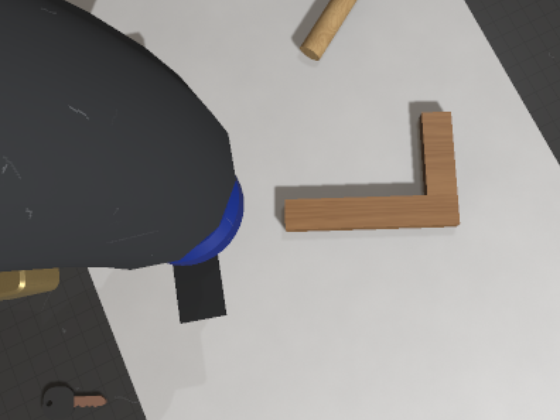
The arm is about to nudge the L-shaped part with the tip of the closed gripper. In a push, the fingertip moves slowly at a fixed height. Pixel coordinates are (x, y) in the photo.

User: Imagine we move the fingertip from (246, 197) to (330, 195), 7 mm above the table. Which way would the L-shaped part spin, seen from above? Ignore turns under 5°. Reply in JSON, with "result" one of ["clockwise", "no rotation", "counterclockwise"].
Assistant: {"result": "no rotation"}
